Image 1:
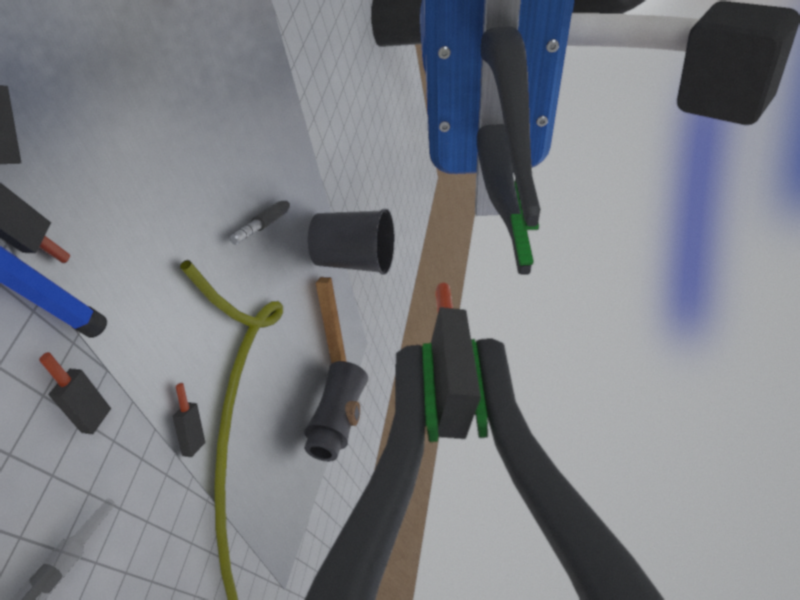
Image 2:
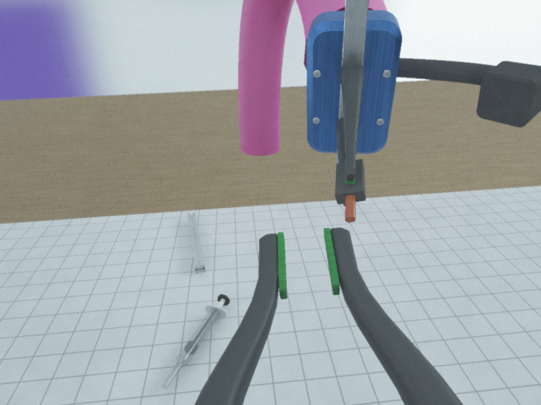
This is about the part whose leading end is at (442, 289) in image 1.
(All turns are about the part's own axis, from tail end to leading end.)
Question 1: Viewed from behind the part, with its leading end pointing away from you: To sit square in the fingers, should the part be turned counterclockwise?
Yes

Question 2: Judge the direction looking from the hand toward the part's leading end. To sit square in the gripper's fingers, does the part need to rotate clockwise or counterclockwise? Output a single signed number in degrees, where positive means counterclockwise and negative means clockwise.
+15
